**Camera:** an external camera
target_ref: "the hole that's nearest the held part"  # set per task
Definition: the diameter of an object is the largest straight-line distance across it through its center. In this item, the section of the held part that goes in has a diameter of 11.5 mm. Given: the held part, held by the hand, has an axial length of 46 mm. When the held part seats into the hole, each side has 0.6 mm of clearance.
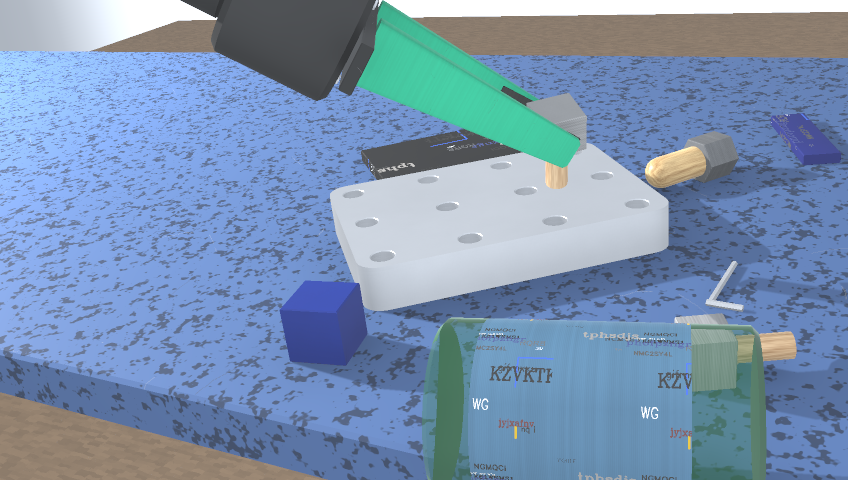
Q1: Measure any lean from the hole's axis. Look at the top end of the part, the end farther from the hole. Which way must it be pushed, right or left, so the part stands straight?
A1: Left
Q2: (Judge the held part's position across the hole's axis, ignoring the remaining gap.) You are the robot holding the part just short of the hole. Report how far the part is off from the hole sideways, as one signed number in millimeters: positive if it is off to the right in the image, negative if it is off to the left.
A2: +2 mm
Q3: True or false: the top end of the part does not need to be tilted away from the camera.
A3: False
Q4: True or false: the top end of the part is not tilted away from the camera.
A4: True
